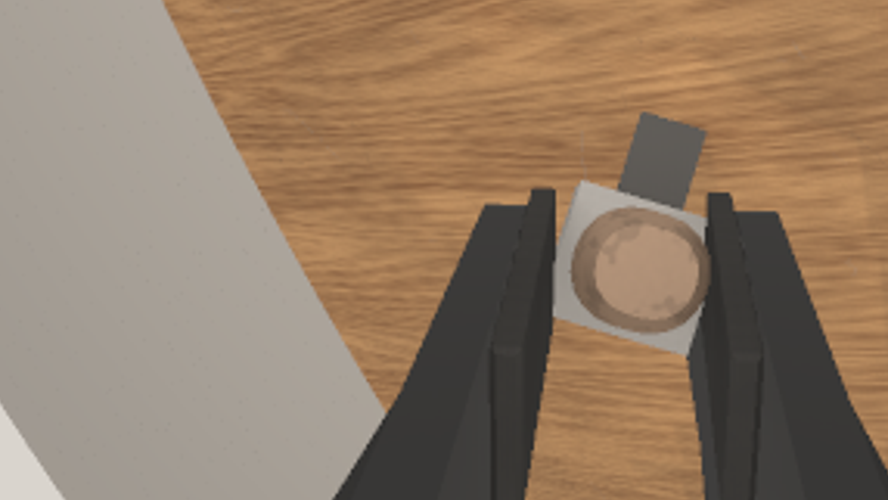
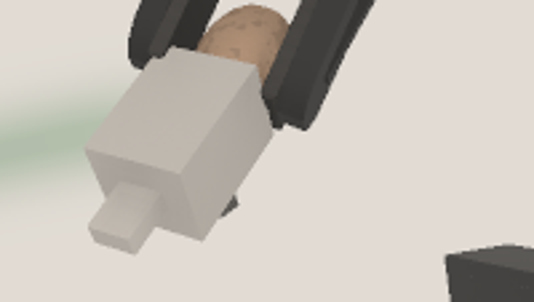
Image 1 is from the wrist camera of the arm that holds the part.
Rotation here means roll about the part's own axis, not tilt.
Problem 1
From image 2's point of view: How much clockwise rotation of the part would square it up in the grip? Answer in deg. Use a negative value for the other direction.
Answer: 15.6
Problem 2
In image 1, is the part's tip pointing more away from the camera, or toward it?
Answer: away
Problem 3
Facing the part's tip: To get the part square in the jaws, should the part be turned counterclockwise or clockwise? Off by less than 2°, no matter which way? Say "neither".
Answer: clockwise
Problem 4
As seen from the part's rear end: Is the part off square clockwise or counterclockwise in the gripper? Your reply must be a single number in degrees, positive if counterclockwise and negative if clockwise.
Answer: -15.6
